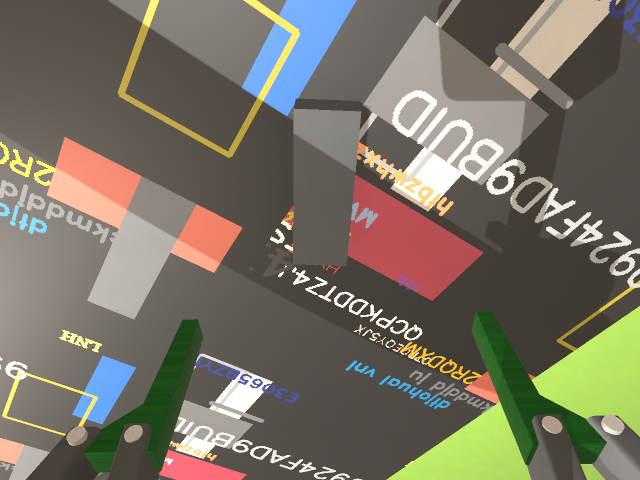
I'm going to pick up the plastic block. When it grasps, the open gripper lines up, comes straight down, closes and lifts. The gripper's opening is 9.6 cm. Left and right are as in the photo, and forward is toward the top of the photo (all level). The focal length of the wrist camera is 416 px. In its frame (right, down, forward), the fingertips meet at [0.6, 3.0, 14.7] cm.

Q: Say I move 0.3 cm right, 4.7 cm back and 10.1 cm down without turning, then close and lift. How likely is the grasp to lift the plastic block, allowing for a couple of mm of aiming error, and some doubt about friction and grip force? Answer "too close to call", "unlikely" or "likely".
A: too close to call

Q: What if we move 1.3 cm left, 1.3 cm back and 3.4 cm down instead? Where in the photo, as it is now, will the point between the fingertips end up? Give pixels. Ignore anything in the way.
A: [302, 289]

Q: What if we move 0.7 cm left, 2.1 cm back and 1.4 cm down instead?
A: [316, 337]

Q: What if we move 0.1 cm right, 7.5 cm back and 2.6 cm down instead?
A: [333, 394]

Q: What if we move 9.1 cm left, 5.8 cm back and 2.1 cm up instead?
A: [100, 469]

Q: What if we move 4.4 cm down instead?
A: [333, 251]

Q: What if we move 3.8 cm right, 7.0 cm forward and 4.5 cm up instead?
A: [576, 223]

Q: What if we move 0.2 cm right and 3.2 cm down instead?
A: [339, 269]

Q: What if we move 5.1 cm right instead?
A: [481, 326]
